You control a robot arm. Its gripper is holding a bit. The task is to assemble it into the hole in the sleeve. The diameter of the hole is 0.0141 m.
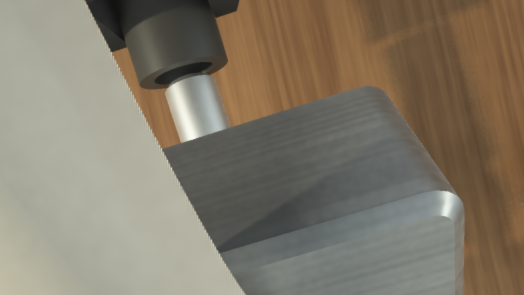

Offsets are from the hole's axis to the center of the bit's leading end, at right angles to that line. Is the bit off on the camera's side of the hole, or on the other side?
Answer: the other side

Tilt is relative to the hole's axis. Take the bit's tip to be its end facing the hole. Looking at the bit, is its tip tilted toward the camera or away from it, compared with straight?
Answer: away

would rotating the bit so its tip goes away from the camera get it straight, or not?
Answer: no
